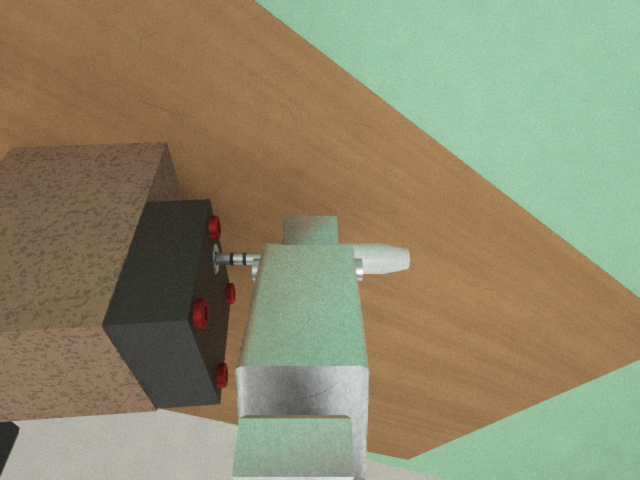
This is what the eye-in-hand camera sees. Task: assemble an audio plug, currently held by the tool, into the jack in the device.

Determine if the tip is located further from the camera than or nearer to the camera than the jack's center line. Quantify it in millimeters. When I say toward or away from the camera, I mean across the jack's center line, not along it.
nearer, 2.0 mm
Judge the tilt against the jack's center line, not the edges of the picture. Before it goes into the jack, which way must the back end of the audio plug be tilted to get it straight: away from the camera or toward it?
The back end must be tilted 3° away from the camera.
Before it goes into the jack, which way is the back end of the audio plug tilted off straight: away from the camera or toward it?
The back end is tilted 3° toward the camera.
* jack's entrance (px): (216, 258)
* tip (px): (215, 258)
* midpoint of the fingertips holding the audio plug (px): (311, 243)
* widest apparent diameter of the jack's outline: 15 px
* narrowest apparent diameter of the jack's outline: 3 px
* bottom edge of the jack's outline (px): (216, 265)
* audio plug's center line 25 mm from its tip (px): (306, 258)
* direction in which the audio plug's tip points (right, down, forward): [-1.00, 0.00, 0.00]
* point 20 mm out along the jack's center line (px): (287, 254)
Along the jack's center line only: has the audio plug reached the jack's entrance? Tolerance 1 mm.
yes
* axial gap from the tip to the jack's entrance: 0.2 mm
